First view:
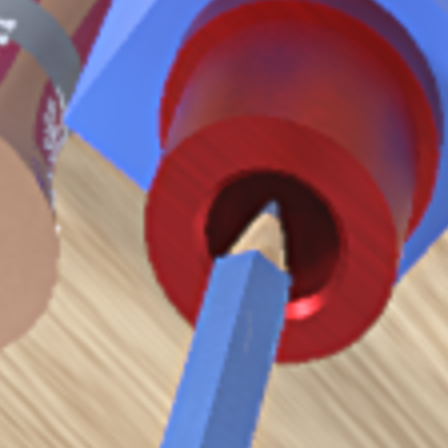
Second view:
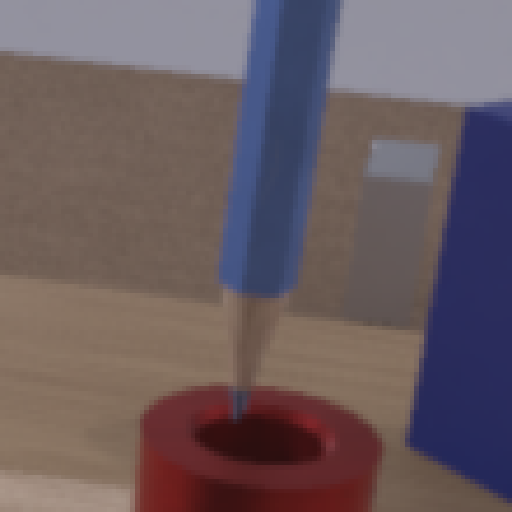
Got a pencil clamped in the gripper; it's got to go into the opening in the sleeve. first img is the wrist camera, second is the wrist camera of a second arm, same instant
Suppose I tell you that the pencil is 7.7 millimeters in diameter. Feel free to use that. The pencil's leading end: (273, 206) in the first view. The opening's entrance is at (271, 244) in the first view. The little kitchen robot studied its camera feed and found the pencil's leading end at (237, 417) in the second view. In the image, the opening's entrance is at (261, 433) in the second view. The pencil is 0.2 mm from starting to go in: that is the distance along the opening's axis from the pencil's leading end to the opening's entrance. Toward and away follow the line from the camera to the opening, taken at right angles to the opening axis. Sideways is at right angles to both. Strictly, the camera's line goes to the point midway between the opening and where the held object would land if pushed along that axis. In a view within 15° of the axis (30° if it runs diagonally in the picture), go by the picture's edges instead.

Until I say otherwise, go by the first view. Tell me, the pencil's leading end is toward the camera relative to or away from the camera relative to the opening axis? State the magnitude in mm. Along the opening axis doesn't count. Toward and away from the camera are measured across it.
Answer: 3.8 mm toward
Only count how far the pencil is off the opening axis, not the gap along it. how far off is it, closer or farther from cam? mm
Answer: closer, 3.8 mm
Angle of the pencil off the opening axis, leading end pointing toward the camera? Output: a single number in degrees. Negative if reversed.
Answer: 2.3
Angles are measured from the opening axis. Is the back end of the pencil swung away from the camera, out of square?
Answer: Yes
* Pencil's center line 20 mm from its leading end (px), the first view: (241, 320)
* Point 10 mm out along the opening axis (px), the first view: (257, 296)
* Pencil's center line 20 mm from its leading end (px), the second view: (264, 228)
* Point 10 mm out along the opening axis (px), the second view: (273, 339)
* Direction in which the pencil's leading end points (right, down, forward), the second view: [-0.08, 0.84, 0.54]
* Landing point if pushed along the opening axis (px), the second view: (237, 418)
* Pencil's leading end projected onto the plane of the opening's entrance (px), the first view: (273, 206)
